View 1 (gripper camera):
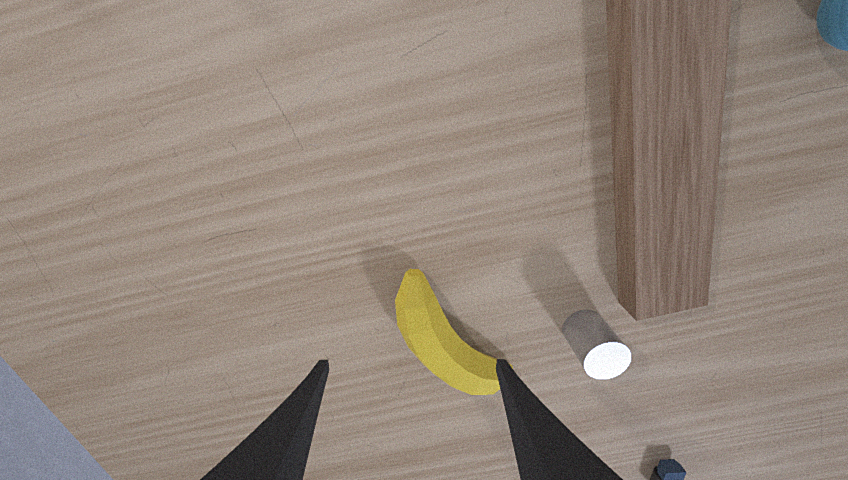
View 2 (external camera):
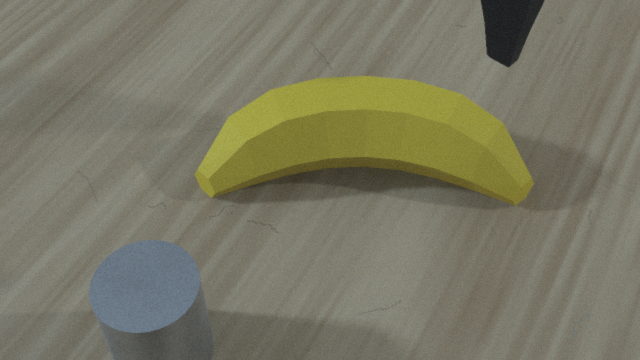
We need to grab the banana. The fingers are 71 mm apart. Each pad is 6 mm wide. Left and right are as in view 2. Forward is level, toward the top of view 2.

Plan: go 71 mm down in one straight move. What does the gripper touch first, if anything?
Nothing
